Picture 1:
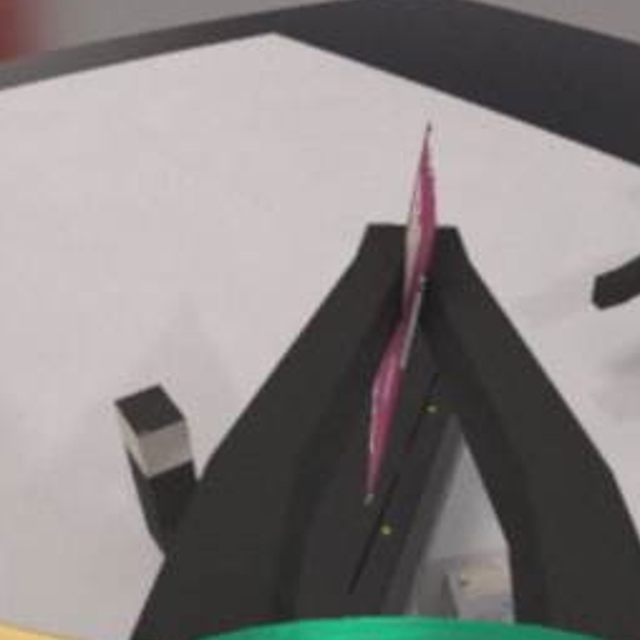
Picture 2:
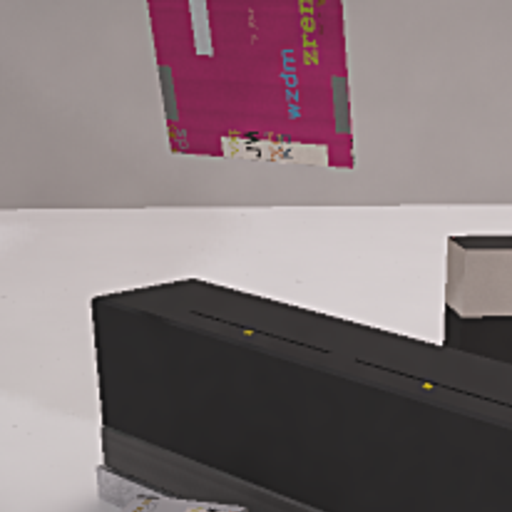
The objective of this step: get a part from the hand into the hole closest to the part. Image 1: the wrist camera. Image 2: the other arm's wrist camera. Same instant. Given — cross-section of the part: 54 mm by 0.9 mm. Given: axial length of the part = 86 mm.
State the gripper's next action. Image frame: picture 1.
Swing the part's top 8 degrees left, pivoting on its tip. Turn it 15 degrees clockwise, as seen from its top. Move the part 2 mm right and 1 mm towards the camera. Then guide it straight in.
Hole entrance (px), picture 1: [375, 528]
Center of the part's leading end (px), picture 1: [373, 432]
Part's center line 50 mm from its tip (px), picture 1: [404, 295]
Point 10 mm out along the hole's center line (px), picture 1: [376, 509]
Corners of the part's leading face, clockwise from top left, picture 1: [375, 374], [378, 374], [370, 500], [366, 500]
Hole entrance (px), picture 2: [258, 331]
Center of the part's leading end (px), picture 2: [260, 160]
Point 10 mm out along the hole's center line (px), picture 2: [256, 294]
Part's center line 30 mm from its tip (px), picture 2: [245, 31]
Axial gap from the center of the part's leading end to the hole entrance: 44 mm
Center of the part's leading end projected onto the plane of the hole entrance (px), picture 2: [264, 330]
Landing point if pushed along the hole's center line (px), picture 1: [370, 526]
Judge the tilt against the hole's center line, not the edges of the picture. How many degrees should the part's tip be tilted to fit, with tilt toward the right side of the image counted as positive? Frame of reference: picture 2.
-5°
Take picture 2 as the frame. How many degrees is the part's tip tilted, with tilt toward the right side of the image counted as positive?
5°
